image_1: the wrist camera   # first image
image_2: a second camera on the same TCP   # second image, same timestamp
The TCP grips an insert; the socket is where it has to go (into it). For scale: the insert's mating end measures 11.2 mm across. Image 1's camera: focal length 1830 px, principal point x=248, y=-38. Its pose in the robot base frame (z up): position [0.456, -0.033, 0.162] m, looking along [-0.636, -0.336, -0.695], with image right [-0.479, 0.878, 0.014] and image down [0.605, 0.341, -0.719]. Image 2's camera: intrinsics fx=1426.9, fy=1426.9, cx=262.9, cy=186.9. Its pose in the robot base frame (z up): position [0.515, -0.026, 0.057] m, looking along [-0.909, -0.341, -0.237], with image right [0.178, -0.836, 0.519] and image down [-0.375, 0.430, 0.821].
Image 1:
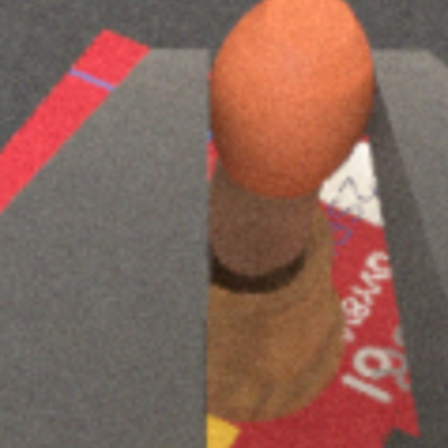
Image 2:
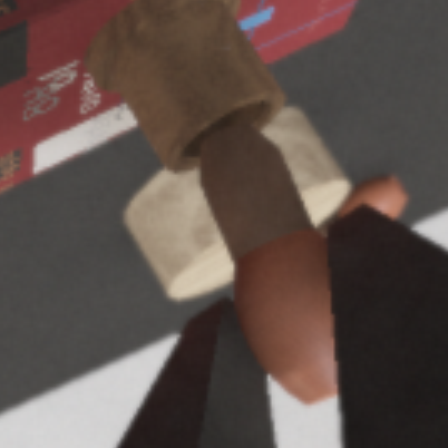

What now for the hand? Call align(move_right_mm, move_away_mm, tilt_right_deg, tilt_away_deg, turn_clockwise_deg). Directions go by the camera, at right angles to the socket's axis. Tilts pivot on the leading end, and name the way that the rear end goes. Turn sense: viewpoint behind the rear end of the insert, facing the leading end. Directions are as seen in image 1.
align(0.1, 1.5, -9, 0, 0)
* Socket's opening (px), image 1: x=248, y=241
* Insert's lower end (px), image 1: x=248, y=249
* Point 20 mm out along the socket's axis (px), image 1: x=251, y=116
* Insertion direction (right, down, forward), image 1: [-0.01, 0.72, 0.69]
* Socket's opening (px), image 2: x=226, y=133
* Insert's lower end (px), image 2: x=226, y=134
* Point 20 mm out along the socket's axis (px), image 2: x=308, y=262
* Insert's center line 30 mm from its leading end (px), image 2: x=319, y=351
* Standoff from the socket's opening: 1 mm
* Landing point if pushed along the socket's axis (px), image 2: x=223, y=130
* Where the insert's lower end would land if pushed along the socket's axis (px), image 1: x=248, y=252
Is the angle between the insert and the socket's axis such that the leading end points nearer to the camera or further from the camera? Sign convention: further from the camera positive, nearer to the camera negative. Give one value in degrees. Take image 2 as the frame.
-1
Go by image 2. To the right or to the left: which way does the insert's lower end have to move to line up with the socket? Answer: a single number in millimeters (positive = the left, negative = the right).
0
